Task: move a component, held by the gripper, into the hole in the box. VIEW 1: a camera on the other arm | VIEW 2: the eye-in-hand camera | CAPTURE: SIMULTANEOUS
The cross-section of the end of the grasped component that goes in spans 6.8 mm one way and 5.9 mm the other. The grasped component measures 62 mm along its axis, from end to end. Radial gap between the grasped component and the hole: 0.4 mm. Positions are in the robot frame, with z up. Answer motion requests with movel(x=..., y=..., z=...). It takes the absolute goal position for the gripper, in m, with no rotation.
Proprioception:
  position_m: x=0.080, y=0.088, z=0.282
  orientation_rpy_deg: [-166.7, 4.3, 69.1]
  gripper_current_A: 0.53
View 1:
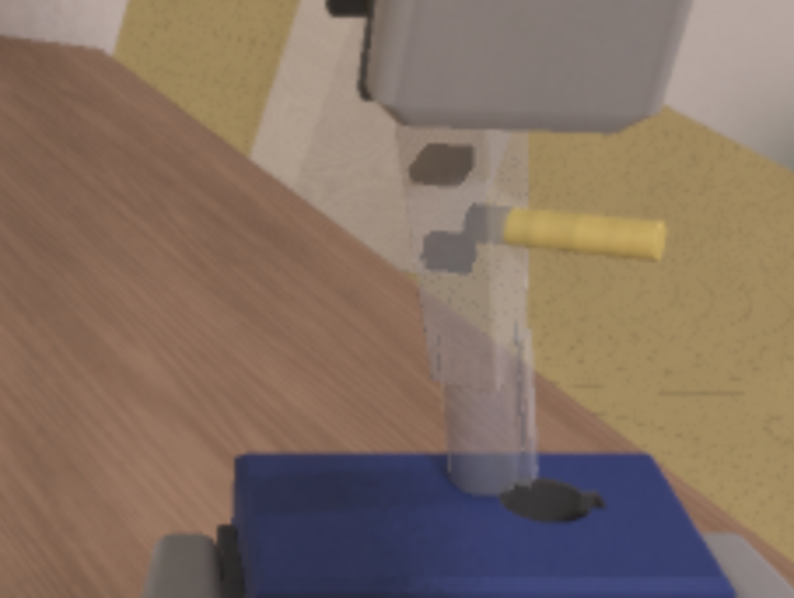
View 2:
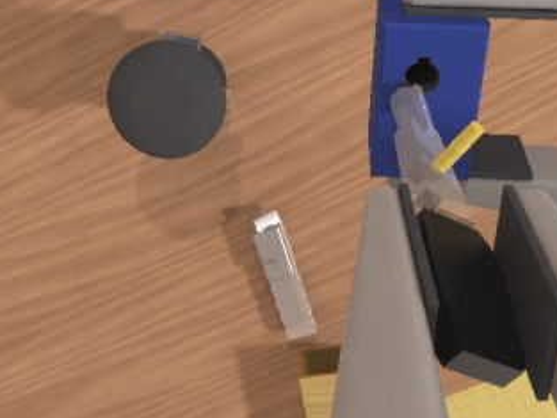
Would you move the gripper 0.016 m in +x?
movel(x=0.096, y=0.088, z=0.282)
